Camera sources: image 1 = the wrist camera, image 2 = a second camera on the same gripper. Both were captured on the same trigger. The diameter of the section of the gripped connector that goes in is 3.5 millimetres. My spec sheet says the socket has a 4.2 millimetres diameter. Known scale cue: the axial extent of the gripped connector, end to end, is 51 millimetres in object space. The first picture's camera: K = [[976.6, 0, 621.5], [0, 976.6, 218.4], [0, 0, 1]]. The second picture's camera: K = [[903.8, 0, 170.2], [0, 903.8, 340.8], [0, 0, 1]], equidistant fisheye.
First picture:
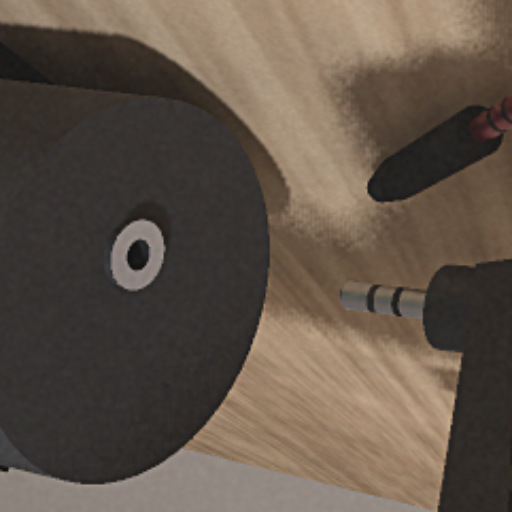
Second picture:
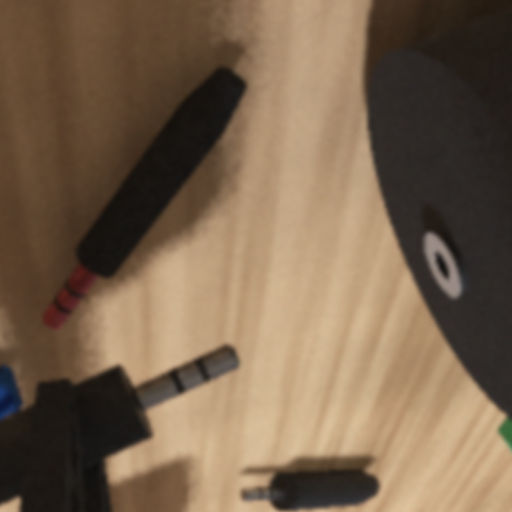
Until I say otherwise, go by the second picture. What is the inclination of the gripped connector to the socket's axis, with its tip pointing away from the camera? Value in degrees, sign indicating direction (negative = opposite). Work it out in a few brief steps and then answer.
Tip at (236, 354)
30 mm back along its center line: (24, 451)
If it were straight, that would be at (20, 449)
The difference has a component of 2.9 px away from the camera
At about 1.29 px/mm, that's 2.9 / 1.29 = 2.2 mm
Its back end leans asin(2.2 / 30) = 4° that way, so its tip points toward the camera
Answer: -4
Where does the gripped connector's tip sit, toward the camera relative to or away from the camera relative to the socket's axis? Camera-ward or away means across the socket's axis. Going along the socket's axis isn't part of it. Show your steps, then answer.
The second picture: tip at (236, 354), socket at (442, 265)
The first picture: tip at (345, 295), socket at (138, 255)
Let g be the gap along the axis, d the offset away from the second picture's camera, and s the offset downward in the second picture
s ≈ -0.5 mm
In the second picture it looks 28.0 mm out along the axis: 0.94 g + 0.33 d = 28.0
In the first picture it looks 23.8 mm out along the axis: 0.76 g - 0.46 d - 0.47 s = 23.8
Solving: g = 30.2 mm, d = -1.3 mm
Answer: Toward
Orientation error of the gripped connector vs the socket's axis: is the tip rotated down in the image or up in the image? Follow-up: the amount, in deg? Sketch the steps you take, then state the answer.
Tip at (236, 354)
30 mm back along its center line: (24, 451)
If it were straight, that would be at (20, 449)
The difference has a component of 3.3 px down in the image
At about 7.81 px/mm, that's 3.3 / 7.81 = 0.4 mm
Its back end leans asin(0.4 / 30) = 1° that way, so its tip points up in the image
Answer: 1 degree up
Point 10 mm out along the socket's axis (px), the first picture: (202, 265)
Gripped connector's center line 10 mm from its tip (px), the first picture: (415, 303)
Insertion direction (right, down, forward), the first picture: [-0.96, -0.13, 0.26]
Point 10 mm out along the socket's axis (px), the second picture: (377, 294)
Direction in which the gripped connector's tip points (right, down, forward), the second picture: [0.91, -0.42, -0.04]
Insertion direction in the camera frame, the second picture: [0.91, -0.41, 0.03]
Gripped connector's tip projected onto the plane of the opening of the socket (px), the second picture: (444, 260)
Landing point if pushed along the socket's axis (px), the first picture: (144, 261)
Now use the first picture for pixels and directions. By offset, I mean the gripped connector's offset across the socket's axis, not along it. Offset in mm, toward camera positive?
-1.4 mm
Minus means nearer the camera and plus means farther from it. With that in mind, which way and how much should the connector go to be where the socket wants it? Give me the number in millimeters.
-1.4 mm
